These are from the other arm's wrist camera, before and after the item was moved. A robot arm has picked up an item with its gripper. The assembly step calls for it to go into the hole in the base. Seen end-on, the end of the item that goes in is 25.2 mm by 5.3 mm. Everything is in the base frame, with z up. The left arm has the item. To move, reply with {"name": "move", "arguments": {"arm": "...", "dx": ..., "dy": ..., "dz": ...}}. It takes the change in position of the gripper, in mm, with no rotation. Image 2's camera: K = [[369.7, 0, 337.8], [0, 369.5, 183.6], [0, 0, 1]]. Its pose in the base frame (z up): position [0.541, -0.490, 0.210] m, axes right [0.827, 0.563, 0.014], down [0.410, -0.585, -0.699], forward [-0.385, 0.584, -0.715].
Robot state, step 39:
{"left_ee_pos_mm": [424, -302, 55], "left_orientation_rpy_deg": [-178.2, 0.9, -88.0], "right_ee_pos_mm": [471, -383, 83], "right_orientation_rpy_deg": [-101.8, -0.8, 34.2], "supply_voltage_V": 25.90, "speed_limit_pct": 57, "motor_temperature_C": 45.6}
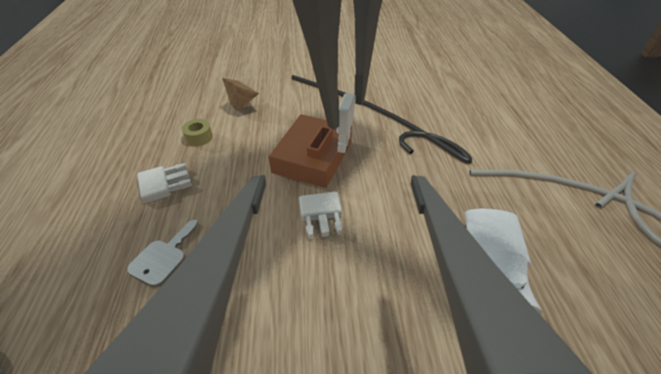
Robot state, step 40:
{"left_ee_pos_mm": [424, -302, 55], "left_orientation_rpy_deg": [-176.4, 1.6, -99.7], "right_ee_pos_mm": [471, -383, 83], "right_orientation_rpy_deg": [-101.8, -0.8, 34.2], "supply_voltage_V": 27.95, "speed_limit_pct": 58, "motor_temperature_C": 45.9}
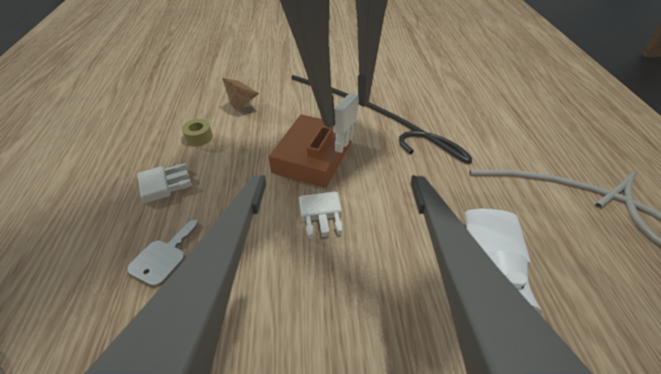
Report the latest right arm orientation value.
[-101.8, -0.8, 34.2]

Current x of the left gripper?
424
